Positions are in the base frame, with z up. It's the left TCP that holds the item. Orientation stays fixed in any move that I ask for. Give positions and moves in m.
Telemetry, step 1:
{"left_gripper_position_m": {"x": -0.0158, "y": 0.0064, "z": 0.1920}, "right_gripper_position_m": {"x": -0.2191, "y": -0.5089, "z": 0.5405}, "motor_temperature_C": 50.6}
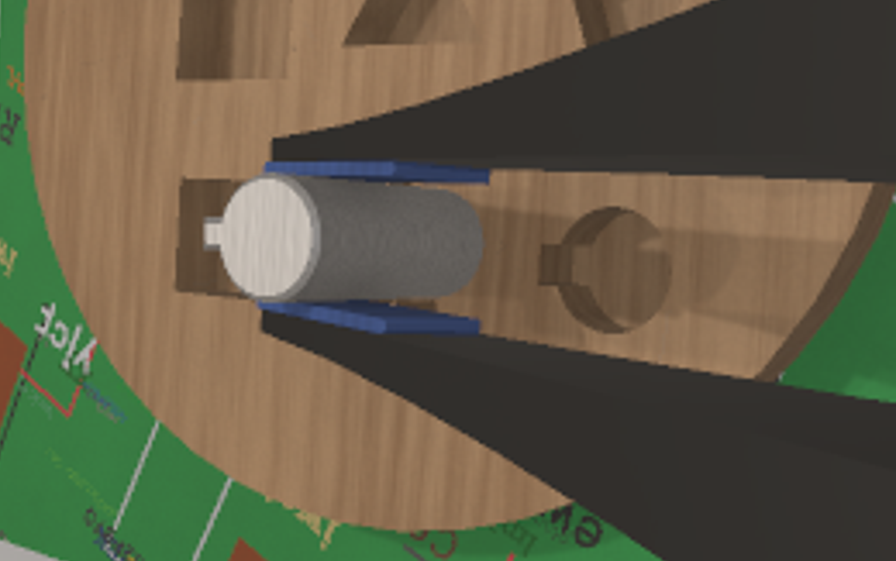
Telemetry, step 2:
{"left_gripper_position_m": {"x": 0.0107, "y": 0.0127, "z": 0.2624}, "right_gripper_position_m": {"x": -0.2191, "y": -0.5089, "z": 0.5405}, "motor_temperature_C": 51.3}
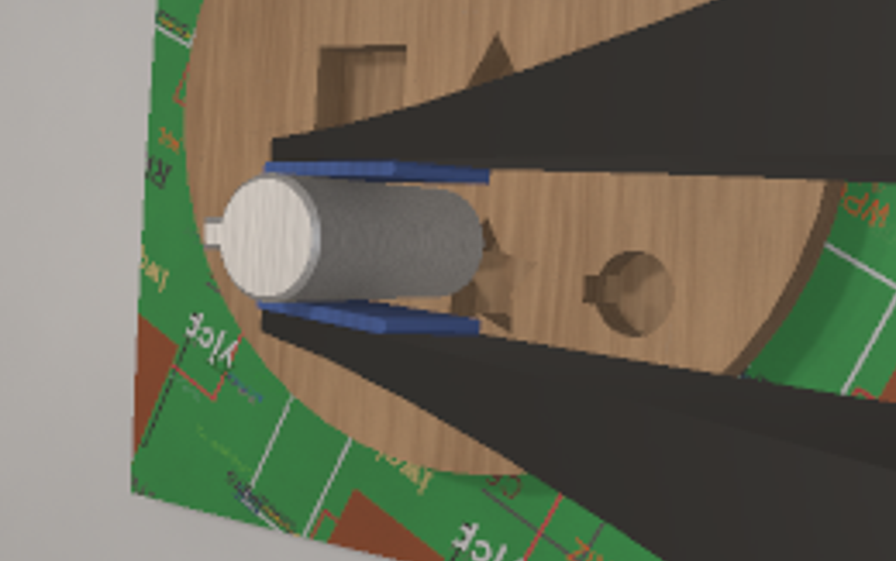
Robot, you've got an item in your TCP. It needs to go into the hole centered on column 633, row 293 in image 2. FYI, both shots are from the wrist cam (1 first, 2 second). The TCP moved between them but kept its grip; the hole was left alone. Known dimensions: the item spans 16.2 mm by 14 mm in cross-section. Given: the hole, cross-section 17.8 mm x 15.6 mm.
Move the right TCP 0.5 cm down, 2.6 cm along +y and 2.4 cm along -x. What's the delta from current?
{"x": -0.0240, "y": 0.0260, "z": -0.0050}

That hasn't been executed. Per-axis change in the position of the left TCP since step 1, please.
{"x": 0.0265, "y": 0.0063, "z": 0.0704}
